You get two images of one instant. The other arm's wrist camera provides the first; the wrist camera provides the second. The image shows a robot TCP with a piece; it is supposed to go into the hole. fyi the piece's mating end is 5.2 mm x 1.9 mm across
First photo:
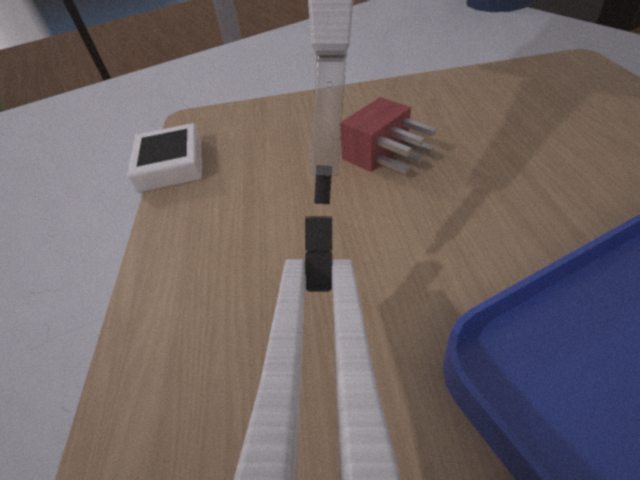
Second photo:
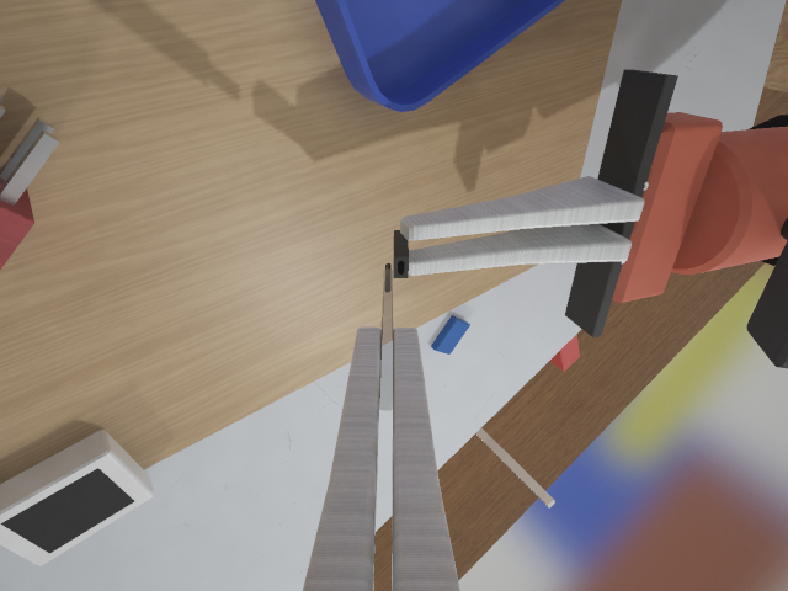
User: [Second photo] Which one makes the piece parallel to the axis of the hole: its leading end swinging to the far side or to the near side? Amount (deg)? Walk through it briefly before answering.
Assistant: Leading end at [388, 269]
50 mm back along its center line: [387, 351]
If it were straight, that would be at [386, 362]
The difference has a component of 10.1 px to the near side
At about 3.18 px/mm, that's 10.1 / 3.18 = 3.2 mm
Its back end leans asin(3.2 / 50) = 4° that way, so its leading end points to the far side
Final answer: near side, 4°

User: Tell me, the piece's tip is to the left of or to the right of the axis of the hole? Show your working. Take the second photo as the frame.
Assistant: Leading end at [388, 269], hole at [401, 267]
Gap along the axis ≈ 3.7 mm
Pushed straight in, it lands at [388, 264]
Its miss has a component of 12.7 px left
Scale that way ≈ 2.87 px/mm
Offset = 12.7 / 2.87 = 4.4 mm
Final answer: left

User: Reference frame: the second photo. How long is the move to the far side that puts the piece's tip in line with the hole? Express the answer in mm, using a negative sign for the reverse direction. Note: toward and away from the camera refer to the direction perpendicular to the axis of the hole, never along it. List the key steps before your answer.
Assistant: The second photo: leading end at [388, 269], hole at [401, 267]
The first photo: leading end at [321, 203], hole at [318, 217]
Let g be the gap along the axis, d the offset away from the second photo's camera, and s the offset to the right in the second photo
s ≈ -4.4 mm
In the second photo it looks 0.6 mm out along the axis: 0.46 g + 0.89 d + 0.03 s = 0.6
In the first photo it looks 4.2 mm out along the axis: 0.99 g - 0.13 s = 4.2
Solving: g = 3.7 mm, d = -1.1 mm
Final answer: 1.1

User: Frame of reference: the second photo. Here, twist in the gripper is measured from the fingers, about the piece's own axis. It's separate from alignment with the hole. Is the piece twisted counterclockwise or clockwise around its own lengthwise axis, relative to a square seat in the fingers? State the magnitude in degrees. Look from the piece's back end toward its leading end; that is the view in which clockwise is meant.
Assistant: 0°
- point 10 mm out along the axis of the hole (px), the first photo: [318, 184]
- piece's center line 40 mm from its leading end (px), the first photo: [330, 72]
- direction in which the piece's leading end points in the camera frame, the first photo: [-0.06, 0.98, 0.19]
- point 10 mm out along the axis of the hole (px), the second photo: [401, 281]
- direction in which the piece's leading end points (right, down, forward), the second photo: [-0.01, -0.46, 0.89]
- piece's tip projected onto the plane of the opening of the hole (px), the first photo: [321, 215]
